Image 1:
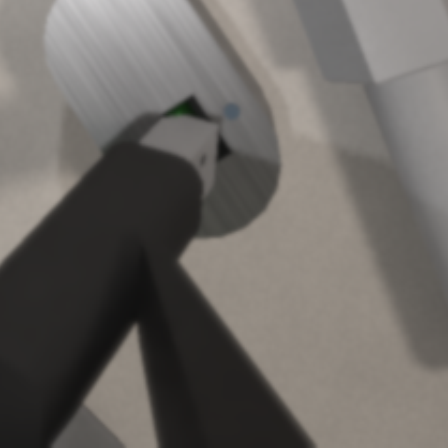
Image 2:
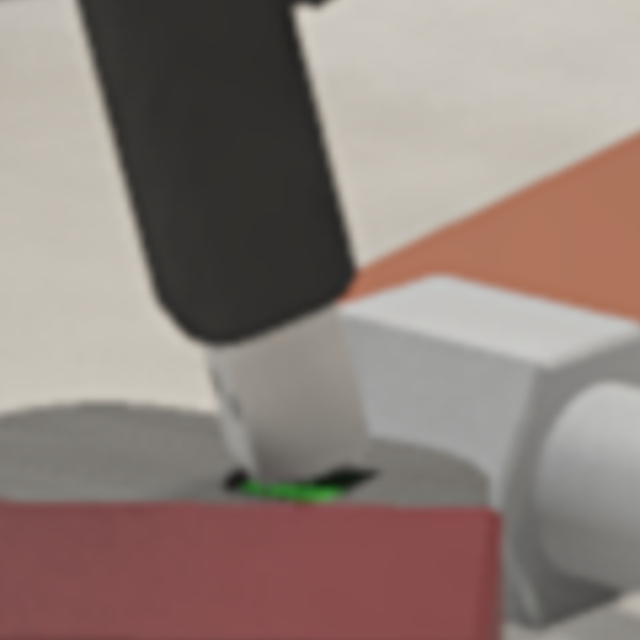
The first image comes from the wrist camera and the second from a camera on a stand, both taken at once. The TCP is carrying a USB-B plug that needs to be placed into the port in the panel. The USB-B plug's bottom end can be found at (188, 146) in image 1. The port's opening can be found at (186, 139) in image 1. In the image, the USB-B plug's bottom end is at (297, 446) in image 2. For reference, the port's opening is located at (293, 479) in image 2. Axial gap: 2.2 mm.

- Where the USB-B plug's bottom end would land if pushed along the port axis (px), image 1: (188, 141)
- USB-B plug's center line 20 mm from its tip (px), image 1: (127, 221)

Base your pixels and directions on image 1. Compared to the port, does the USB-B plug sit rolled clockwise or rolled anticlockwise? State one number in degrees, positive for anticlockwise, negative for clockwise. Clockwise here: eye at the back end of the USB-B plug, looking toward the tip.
-41

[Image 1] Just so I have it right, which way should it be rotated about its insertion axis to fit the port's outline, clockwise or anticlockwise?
Anticlockwise
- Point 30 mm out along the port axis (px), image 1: (181, 222)

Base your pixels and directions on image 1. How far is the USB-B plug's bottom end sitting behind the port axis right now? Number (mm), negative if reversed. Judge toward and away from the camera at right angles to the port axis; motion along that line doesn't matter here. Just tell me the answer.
0

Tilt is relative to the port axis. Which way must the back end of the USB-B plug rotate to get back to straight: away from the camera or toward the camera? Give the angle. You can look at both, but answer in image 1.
Toward the camera, 11°

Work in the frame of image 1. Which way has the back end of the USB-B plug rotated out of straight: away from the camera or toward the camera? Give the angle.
Away from the camera, 11°
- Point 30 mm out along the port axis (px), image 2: (290, 15)

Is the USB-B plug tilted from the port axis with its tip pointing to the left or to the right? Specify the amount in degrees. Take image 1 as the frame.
17 degrees right

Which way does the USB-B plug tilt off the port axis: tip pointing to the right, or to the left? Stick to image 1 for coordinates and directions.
Right
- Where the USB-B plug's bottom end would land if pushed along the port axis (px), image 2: (297, 480)
